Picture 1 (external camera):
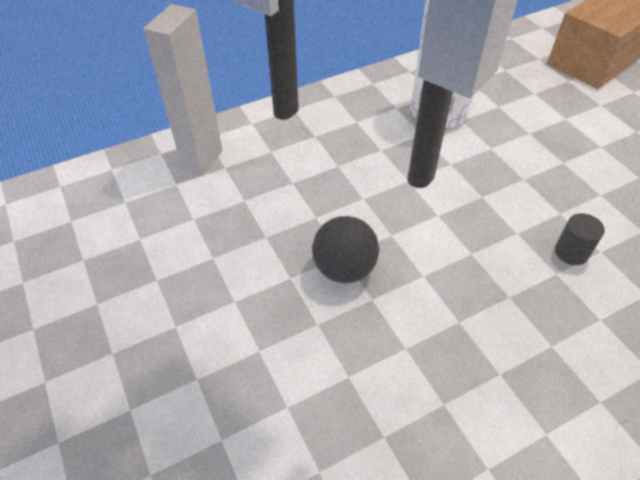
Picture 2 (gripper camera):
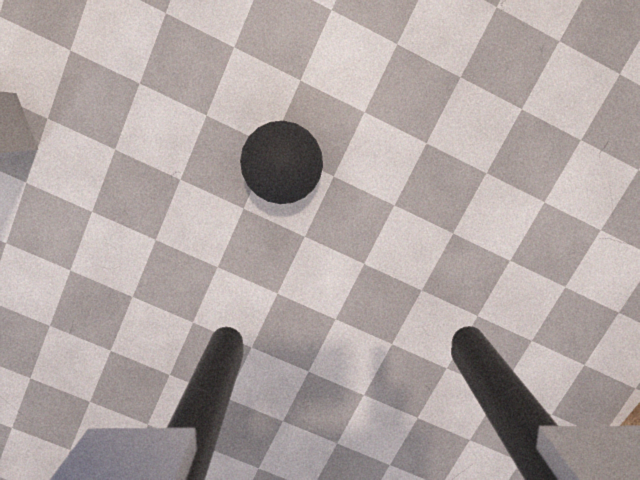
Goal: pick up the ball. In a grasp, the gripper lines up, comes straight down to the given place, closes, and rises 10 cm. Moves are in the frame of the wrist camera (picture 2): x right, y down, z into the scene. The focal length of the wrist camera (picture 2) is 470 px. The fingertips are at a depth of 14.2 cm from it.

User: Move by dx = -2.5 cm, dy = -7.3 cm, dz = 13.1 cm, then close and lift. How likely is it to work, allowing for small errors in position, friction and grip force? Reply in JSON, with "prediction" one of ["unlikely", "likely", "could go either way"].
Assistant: {"prediction": "likely"}
